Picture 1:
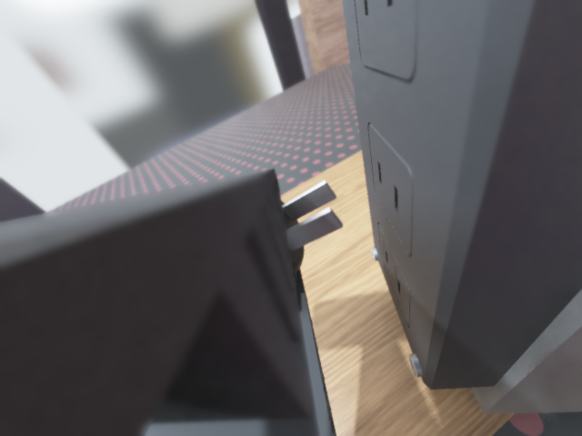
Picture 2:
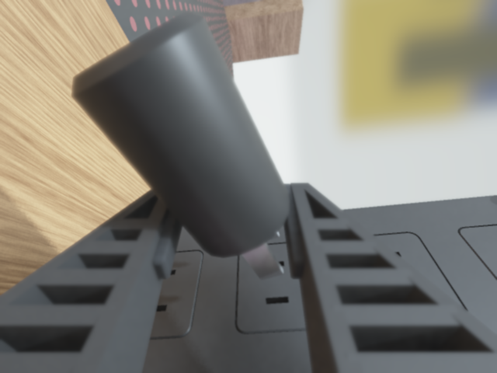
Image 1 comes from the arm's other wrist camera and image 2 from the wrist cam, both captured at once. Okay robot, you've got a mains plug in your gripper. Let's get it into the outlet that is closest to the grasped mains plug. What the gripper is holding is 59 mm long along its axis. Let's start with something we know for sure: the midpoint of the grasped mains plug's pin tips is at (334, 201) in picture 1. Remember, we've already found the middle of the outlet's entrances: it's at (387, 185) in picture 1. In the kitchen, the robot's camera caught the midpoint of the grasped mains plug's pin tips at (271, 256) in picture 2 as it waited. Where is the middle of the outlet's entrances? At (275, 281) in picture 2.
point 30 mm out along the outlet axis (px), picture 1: (277, 213)
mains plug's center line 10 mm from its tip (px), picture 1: (303, 218)
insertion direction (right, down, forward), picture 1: [0.95, -0.23, -0.22]
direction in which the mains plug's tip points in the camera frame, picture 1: [0.81, -0.44, -0.40]
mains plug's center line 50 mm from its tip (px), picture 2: (166, 93)
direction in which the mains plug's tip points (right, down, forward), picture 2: [0.43, 0.73, 0.54]
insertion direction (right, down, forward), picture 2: [0.13, 0.79, 0.60]
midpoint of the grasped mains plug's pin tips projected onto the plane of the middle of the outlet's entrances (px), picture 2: (274, 284)
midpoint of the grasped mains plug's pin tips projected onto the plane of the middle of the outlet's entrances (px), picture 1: (388, 188)

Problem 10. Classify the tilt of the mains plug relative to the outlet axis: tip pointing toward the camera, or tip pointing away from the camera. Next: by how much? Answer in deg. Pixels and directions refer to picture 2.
toward, 1.4°

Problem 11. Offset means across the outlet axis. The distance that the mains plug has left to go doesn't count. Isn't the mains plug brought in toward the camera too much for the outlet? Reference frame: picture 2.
Yes

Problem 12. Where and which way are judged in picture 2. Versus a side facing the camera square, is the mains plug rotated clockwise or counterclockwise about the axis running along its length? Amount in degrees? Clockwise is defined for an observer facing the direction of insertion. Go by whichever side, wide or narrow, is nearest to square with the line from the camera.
clockwise, 22.6°

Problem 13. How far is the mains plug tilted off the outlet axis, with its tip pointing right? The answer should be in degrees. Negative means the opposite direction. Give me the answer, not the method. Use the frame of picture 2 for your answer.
17.7

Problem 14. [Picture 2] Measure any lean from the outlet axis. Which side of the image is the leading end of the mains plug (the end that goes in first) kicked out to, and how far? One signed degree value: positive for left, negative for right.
-17.7°
